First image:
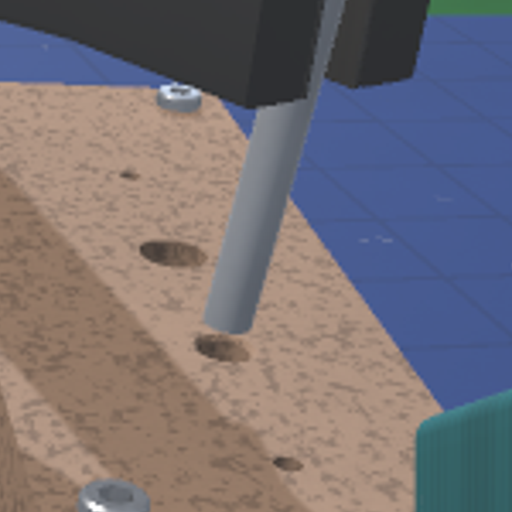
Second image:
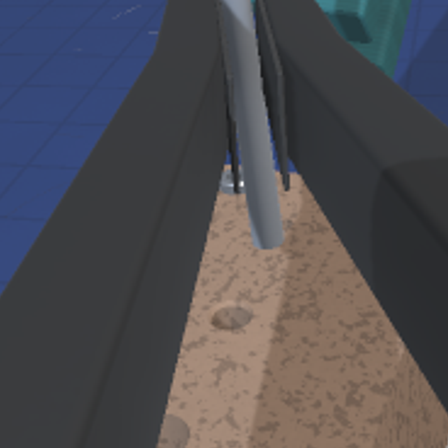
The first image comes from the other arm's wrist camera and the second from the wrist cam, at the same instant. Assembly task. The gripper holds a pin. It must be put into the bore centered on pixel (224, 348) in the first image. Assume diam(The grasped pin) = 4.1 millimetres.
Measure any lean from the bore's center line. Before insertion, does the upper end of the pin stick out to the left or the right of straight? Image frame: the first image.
right
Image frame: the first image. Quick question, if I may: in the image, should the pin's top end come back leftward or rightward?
It should come back 3° leftward.
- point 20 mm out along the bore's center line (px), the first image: [274, 123]
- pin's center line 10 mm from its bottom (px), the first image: [258, 207]
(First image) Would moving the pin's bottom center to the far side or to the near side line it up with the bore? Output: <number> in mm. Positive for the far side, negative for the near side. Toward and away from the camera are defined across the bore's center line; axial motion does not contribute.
+7.7
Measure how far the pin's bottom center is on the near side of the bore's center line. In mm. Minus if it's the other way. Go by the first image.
+7.7
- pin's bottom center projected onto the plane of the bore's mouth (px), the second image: [272, 283]
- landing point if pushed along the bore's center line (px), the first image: [213, 385]
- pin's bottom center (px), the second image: [268, 240]
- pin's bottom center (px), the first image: [227, 322]
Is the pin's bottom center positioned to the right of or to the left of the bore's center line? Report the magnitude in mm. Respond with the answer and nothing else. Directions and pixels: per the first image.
left, 0.3 mm
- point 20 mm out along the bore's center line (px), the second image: [214, 159]
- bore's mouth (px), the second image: [230, 314]
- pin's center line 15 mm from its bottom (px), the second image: [252, 126]
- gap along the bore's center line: 5.8 mm
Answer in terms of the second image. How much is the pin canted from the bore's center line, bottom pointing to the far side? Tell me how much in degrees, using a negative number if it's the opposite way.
-2
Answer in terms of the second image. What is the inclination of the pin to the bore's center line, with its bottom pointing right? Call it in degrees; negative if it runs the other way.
+2
